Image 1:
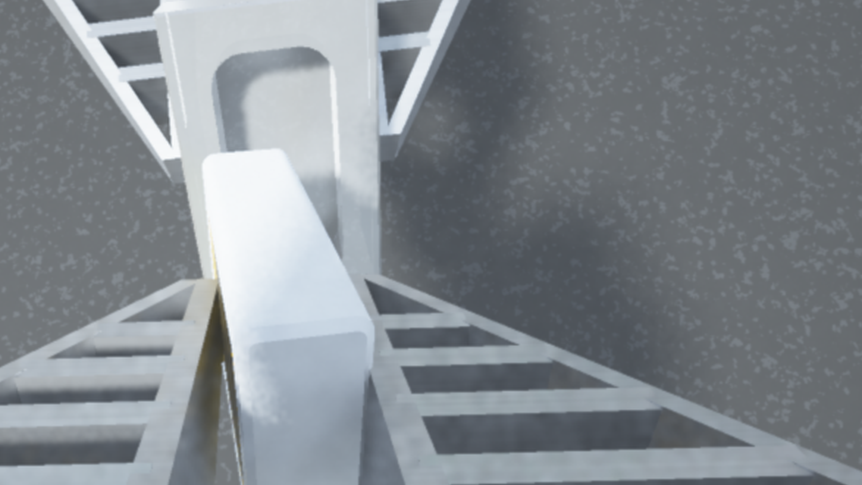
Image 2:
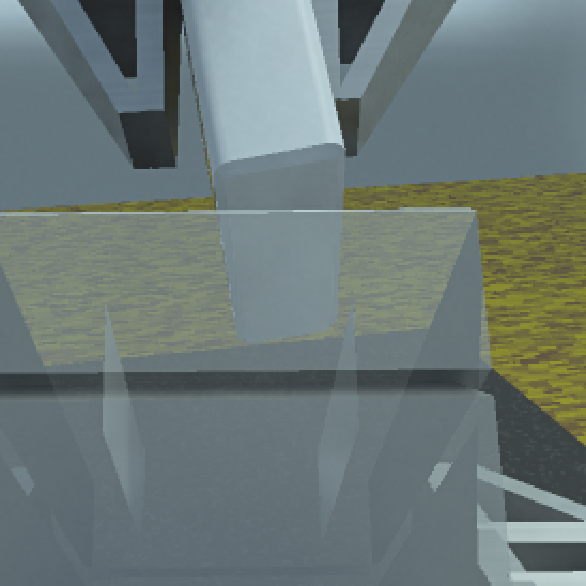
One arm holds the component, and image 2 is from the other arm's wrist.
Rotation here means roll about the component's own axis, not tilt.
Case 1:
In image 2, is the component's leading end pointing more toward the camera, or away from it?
toward
